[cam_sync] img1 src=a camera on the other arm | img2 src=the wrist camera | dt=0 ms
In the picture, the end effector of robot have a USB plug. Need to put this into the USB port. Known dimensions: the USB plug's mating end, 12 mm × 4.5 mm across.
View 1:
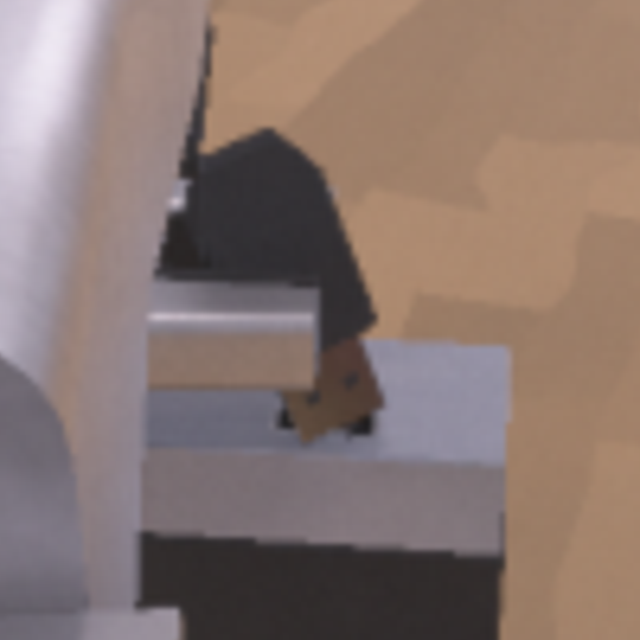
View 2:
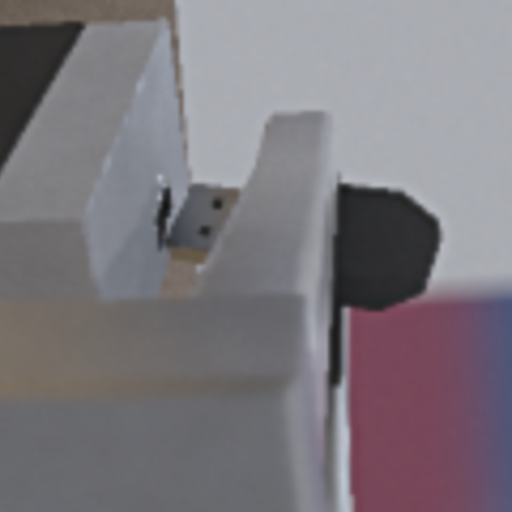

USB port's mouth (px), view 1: (325, 421)
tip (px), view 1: (340, 419)
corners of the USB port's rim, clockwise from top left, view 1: (278, 408), (375, 414), (372, 435), (274, 429)
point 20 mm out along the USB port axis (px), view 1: (328, 286)
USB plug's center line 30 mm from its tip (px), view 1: (262, 219)
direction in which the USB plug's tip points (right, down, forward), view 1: [0.34, 0.85, 0.41]
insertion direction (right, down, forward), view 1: [0.00, 0.88, 0.47]
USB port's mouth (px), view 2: (163, 212)
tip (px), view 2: (182, 220)
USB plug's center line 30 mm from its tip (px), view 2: (365, 247)
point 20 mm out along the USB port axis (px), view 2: (295, 207)
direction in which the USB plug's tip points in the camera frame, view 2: [-0.93, -0.09, 0.34]
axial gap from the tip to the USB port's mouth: 2.2 mm
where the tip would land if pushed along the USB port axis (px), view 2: (168, 221)
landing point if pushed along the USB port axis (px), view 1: (340, 433)

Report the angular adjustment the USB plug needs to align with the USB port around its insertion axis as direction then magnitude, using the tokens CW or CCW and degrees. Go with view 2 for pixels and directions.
CW 24

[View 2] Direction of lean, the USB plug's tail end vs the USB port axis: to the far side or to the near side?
near side

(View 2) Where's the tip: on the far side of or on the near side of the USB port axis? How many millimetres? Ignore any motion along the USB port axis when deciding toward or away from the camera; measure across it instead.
far side, 3.2 mm

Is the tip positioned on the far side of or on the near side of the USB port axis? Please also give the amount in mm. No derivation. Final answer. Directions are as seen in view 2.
far side, 3.2 mm

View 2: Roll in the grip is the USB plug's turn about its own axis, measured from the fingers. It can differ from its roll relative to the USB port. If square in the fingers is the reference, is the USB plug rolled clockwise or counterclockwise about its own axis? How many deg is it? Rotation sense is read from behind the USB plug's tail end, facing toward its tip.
counterclockwise, 24°

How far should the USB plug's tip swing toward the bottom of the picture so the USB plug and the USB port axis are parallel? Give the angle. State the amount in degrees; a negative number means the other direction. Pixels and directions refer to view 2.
+10

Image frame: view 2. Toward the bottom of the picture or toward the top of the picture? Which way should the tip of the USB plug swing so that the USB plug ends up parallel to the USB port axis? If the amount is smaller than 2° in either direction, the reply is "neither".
down
